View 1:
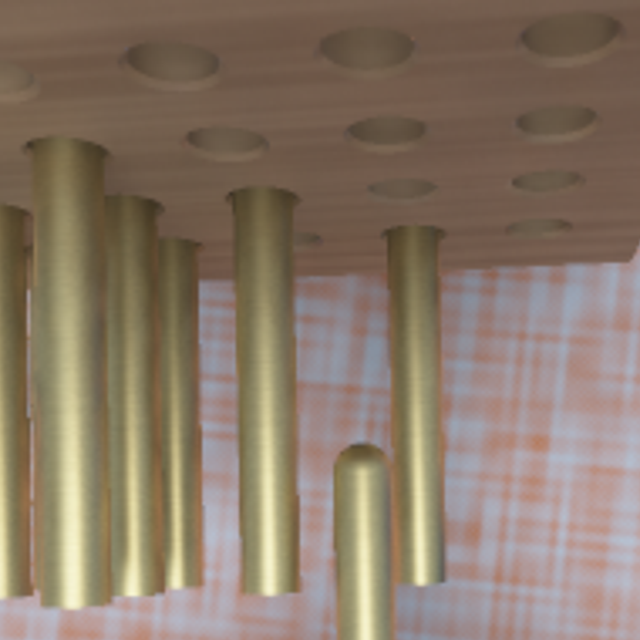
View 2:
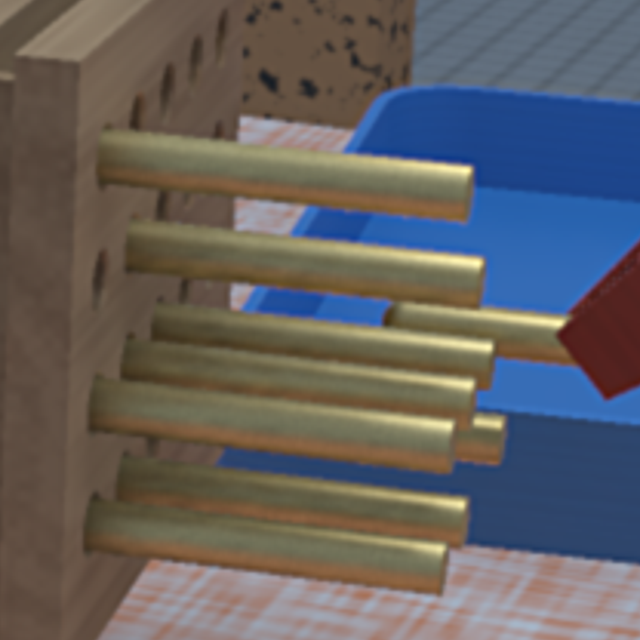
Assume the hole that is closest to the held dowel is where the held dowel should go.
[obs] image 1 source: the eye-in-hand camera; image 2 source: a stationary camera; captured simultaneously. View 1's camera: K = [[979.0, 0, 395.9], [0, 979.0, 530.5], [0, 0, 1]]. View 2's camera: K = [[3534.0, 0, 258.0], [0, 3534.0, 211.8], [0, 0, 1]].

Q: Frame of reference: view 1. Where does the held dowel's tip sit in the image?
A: [362, 443]
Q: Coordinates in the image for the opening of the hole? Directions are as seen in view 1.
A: [402, 192]
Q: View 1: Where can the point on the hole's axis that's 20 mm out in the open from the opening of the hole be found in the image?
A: [406, 379]
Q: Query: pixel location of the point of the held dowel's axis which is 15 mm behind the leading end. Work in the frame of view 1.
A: [365, 583]
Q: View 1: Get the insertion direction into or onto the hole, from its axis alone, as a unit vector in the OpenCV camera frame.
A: [-0.02, -1.00, 0.00]
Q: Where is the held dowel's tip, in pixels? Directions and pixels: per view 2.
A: [382, 319]
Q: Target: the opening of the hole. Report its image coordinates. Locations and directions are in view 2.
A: [186, 292]
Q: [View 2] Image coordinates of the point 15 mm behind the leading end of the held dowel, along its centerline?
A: [498, 333]
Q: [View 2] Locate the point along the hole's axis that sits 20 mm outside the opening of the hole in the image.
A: [336, 309]
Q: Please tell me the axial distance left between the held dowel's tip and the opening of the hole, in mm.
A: 26.8
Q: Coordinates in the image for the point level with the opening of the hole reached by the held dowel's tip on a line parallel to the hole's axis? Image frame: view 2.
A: [177, 296]
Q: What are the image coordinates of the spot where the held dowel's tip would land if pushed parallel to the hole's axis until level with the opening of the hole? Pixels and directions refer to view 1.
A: [356, 192]
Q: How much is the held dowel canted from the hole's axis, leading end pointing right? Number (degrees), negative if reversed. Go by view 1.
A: 0.0
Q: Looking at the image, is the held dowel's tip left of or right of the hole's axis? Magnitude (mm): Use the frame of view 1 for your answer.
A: 4.9 mm left
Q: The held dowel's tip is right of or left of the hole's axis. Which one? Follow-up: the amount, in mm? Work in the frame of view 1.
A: 4.9 mm left
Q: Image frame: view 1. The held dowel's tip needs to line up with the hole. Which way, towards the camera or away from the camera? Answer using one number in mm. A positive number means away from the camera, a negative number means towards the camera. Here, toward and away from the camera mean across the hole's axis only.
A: 0.3
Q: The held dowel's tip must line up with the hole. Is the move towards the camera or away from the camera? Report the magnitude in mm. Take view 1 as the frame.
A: 0.3 mm away
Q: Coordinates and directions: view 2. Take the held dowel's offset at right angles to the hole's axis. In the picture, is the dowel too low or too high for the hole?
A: It's too low in the picture.
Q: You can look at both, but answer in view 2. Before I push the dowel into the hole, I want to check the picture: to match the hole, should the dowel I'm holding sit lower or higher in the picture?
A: higher
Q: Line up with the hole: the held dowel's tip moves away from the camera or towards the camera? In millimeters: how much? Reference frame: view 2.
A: 4.8 mm away
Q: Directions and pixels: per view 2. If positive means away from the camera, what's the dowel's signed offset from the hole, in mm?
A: -4.8 mm
